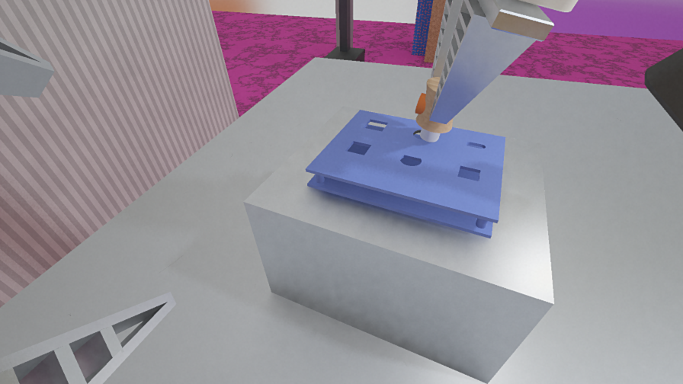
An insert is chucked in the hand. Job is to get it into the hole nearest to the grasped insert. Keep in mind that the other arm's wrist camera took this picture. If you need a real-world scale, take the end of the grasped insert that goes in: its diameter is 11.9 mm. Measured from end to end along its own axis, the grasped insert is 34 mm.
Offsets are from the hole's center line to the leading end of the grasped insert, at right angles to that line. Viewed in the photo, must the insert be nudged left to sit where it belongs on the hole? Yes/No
Yes
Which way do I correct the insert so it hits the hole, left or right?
left
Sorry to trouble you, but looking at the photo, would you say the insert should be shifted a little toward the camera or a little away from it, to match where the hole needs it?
away
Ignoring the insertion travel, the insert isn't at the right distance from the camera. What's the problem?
It's too close to the camera.
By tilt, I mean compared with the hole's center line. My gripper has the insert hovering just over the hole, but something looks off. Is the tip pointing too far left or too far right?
Too far left.
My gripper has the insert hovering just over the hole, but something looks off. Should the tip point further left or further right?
Further right.
